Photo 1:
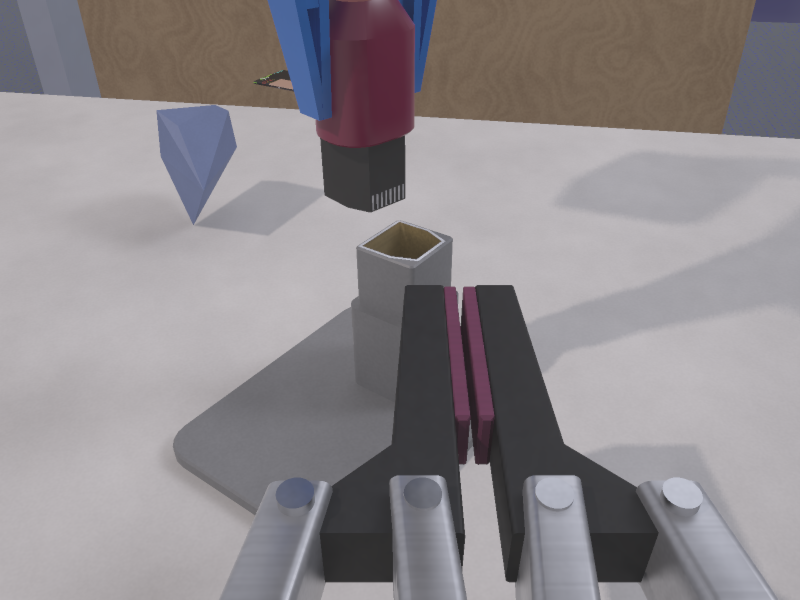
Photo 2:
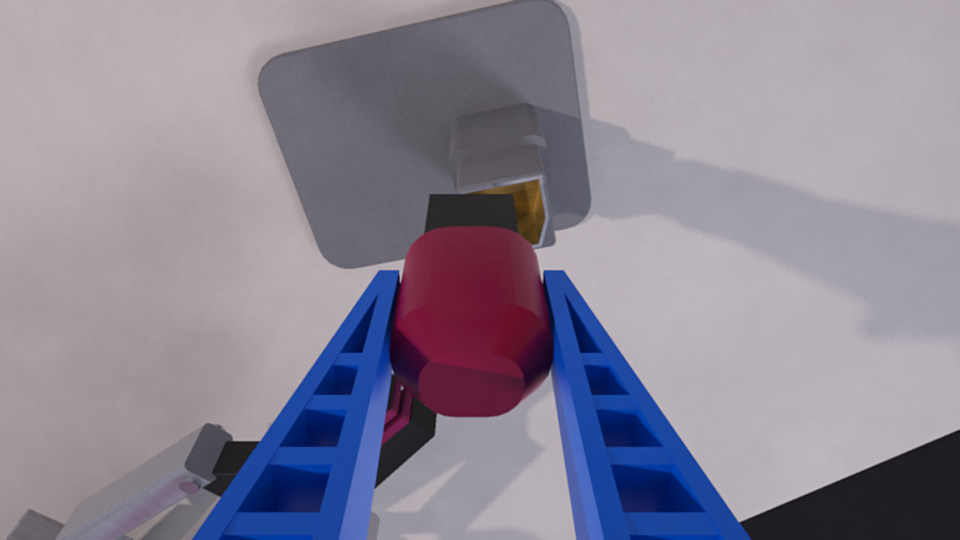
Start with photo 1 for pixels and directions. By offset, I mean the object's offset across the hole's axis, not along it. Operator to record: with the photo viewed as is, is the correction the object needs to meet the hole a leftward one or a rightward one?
Rightward

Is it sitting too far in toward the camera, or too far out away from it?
Too far in toward the camera

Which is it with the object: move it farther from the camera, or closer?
Move it farther from the camera, 1.6 mm.

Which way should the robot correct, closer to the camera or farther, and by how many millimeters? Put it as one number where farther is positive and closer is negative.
+1.6 mm

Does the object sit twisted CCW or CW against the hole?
It sits twisted 12° CW.
